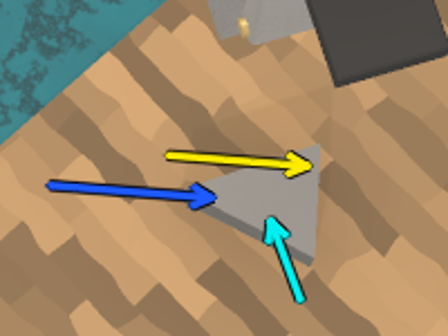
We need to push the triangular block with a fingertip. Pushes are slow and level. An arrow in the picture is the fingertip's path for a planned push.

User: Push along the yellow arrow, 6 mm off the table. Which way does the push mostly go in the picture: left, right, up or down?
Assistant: right

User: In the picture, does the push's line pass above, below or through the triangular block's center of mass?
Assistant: Above it

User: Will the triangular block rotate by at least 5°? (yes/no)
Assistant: yes
